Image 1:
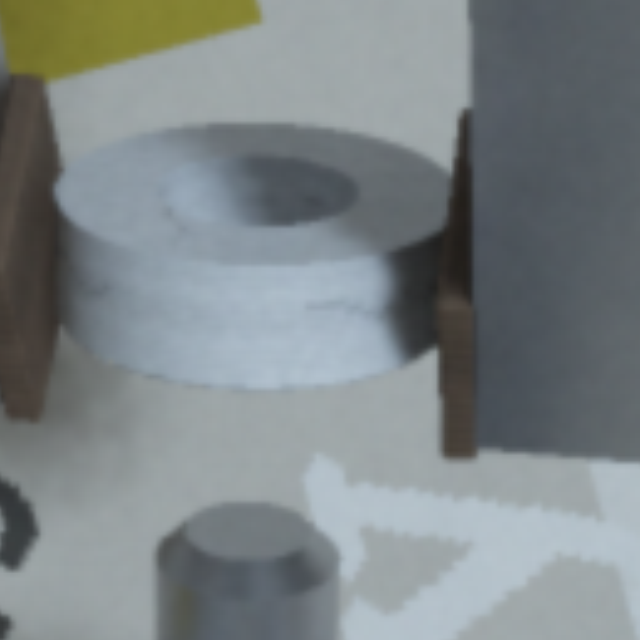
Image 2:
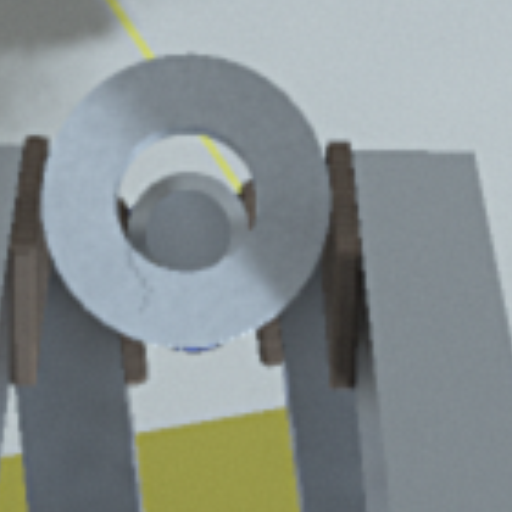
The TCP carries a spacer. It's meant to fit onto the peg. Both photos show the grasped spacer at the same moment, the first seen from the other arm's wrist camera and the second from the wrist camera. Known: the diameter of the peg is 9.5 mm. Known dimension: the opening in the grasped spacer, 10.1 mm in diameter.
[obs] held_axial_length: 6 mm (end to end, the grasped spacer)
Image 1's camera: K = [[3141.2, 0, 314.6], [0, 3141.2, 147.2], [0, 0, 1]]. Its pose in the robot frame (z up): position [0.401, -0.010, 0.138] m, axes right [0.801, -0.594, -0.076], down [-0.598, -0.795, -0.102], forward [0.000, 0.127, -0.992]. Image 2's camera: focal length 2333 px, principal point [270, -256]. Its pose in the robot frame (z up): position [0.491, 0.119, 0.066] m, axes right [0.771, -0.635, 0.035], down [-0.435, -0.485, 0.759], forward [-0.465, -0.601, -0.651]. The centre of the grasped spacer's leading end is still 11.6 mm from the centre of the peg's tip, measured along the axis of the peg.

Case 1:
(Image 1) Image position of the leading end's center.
[256, 311]
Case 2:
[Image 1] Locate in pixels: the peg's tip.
[248, 529]
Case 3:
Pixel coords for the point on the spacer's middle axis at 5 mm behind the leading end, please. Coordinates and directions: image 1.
[258, 218]
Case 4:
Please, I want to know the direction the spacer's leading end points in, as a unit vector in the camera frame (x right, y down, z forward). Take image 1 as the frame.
[-0.02, 0.94, 0.34]
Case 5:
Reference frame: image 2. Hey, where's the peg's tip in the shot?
[188, 232]
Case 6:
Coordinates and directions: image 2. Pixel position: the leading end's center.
[187, 204]
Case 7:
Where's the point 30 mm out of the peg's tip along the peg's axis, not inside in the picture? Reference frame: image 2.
[186, 206]
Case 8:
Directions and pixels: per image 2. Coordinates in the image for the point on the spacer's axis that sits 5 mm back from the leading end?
[186, 199]
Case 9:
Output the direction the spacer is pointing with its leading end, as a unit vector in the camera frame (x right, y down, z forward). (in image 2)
[-0.02, 0.26, 0.97]
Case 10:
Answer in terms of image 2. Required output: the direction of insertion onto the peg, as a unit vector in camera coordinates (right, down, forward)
[-0.03, 0.26, 0.97]
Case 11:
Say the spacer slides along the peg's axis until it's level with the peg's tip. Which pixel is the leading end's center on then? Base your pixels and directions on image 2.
[188, 215]
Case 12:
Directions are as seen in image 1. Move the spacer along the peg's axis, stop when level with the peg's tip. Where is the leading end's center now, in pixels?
[251, 518]
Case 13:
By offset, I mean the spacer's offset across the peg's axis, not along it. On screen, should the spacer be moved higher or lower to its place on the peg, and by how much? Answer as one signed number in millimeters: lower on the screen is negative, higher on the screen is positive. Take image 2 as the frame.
-1.3 mm
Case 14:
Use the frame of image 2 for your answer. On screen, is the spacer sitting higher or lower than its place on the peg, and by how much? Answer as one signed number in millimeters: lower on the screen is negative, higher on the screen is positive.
+1.3 mm
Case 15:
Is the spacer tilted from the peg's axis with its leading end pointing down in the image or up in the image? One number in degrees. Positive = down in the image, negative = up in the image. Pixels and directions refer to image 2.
0
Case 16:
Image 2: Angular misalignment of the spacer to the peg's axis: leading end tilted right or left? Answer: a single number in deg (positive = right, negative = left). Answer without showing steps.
0
